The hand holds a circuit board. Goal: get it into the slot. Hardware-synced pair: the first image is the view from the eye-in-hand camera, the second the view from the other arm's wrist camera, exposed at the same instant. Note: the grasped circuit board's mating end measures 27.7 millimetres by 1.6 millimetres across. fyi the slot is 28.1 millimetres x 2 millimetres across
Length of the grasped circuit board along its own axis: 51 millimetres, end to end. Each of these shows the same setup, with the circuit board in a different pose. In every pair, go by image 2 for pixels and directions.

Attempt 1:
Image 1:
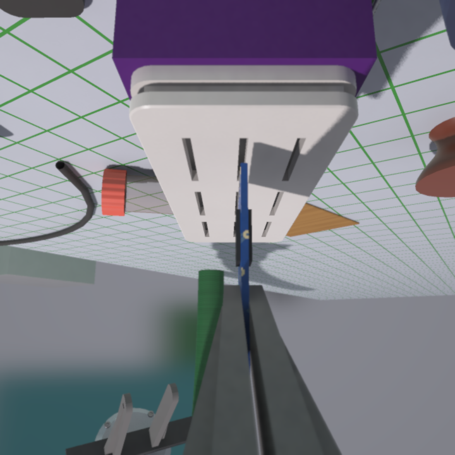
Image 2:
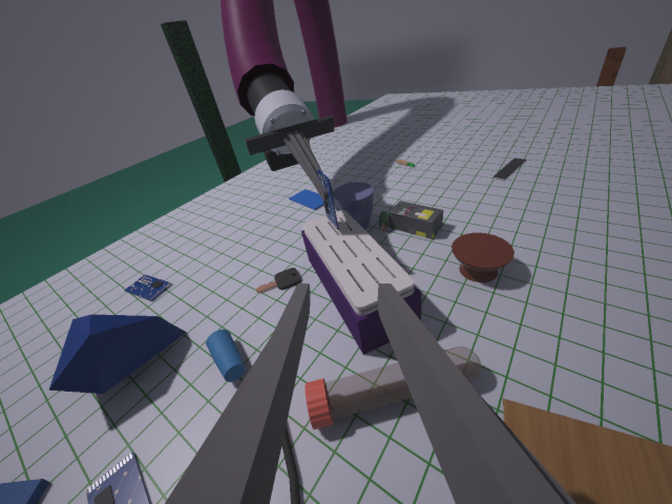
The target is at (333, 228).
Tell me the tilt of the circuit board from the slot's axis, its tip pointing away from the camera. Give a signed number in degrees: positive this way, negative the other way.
0
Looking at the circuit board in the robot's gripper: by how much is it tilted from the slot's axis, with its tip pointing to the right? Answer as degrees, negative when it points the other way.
0
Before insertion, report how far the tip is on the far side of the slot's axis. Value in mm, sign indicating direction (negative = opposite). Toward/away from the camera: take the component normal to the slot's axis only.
0.0
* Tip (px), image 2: (332, 223)
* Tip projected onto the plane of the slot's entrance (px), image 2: (333, 228)

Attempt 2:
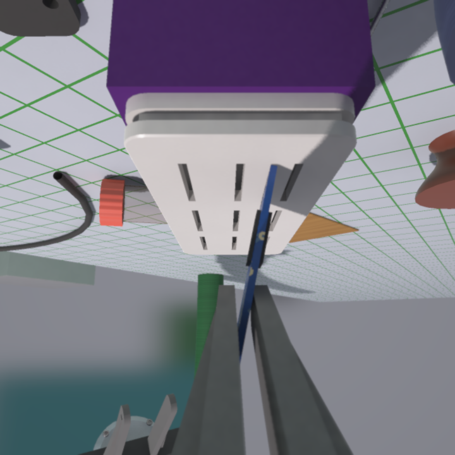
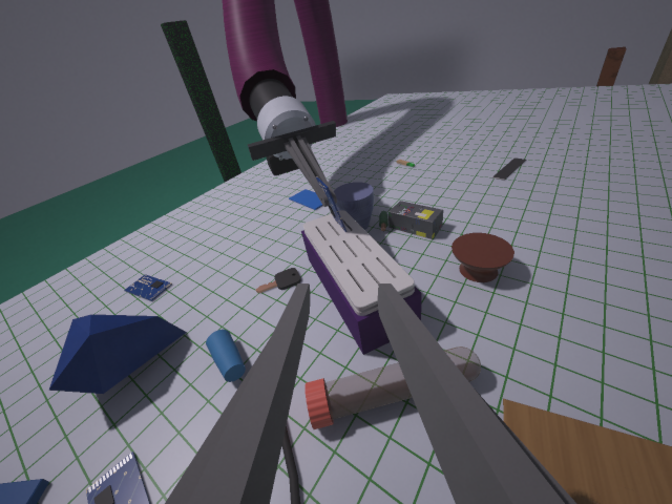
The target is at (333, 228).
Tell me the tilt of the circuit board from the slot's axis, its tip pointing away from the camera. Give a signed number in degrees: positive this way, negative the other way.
3
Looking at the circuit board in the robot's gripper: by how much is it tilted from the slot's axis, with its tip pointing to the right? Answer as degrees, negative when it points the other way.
11
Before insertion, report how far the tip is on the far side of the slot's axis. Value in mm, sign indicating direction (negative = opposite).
2.4
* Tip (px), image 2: (340, 225)
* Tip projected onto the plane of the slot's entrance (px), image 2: (340, 225)
